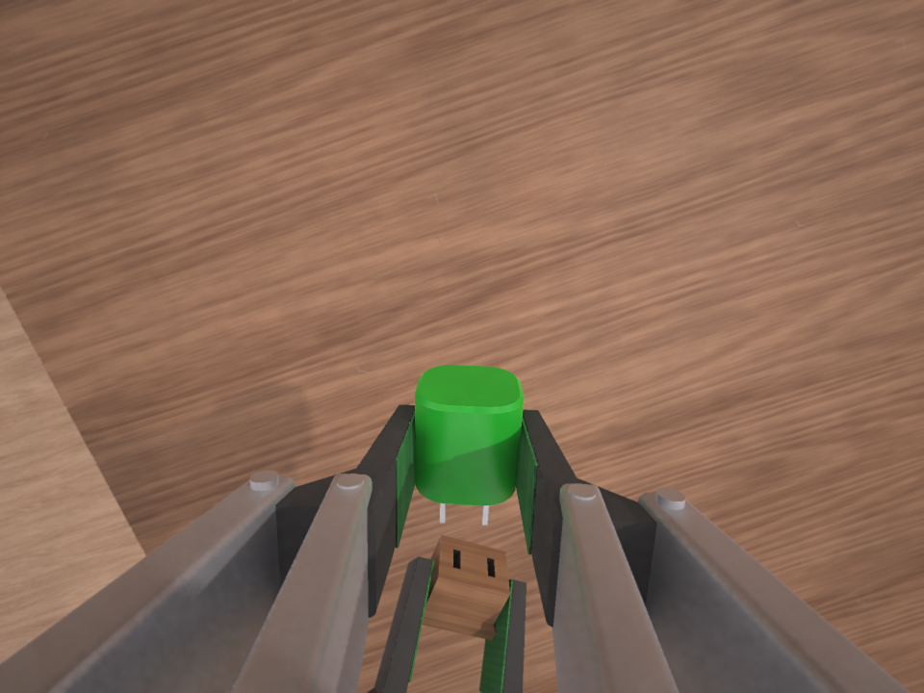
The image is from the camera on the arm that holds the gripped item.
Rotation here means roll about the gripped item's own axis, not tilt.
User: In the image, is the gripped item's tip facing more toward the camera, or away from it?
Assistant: Away
